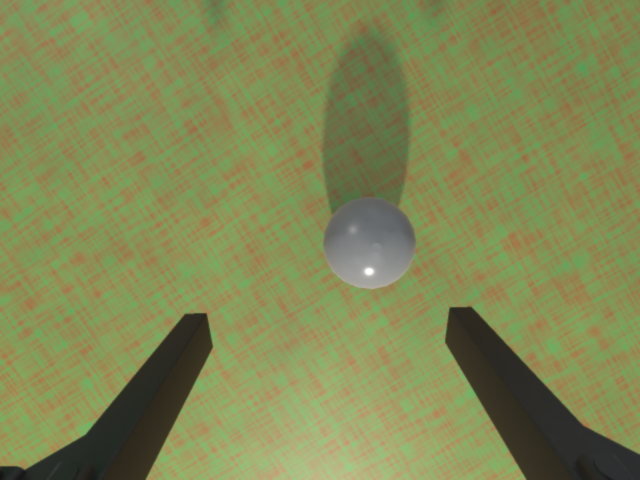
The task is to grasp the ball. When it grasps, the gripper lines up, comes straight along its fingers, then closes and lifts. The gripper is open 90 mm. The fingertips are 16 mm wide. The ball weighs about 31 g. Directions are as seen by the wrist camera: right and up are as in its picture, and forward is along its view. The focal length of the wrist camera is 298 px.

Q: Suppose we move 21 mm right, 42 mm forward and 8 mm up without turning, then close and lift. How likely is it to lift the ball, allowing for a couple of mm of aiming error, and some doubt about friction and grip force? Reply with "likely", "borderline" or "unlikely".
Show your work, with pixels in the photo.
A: Open fingertips: [280, 291] and [453, 287]
Their height above the table: 23 mm
Way in: clear.
The fingers overlap it by 11 mm from their tips.
They meet a corner or a slope.
That's too steep for friction to hold.
Answer: unlikely
